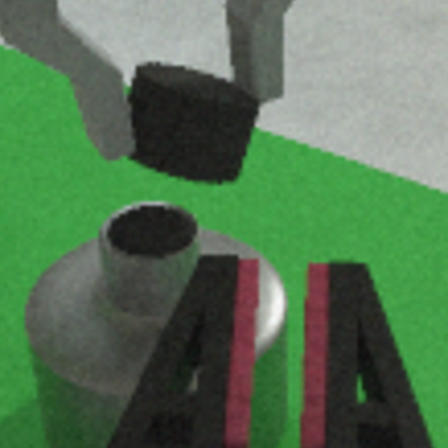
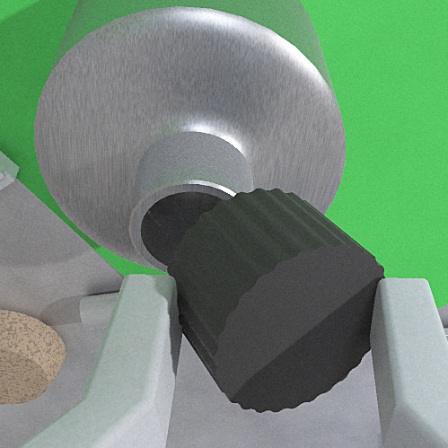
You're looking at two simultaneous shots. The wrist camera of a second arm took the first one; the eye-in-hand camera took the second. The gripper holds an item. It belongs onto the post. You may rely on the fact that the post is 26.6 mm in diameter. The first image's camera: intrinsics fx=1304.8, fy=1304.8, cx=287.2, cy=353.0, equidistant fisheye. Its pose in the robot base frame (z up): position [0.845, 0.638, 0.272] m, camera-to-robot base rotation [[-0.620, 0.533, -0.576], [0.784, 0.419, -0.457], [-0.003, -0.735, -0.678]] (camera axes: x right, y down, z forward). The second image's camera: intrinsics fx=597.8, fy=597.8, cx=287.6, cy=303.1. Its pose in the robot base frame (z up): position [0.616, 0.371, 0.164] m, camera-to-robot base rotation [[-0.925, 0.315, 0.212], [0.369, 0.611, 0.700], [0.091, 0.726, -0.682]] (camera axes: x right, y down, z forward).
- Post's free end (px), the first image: (148, 230)
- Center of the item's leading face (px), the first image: (177, 159)
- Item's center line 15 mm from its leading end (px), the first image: (192, 105)
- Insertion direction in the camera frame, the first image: [0.00, 0.74, 0.68]
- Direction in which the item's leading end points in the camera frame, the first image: [-0.29, 0.88, 0.37]
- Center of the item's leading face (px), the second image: (249, 270)
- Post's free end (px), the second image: (193, 234)
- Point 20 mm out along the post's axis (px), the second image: (192, 303)
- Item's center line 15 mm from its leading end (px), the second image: (289, 314)
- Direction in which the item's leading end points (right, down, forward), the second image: [-0.50, -0.54, 0.68]
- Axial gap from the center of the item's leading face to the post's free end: 16.0 mm
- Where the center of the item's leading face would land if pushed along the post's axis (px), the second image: (246, 217)
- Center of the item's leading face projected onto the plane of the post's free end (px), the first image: (180, 209)
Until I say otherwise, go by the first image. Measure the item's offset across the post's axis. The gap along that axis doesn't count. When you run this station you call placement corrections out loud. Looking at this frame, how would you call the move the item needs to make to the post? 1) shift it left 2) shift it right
1
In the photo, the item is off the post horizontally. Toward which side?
The right side
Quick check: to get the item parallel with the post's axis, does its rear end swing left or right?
Left
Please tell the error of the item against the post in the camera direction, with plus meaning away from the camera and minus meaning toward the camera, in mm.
+7.8 mm
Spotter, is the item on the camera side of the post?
No
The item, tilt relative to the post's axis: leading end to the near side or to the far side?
Near side
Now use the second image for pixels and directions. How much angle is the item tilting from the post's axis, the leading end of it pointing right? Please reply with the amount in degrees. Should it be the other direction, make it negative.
-24.0
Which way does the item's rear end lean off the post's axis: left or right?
Right
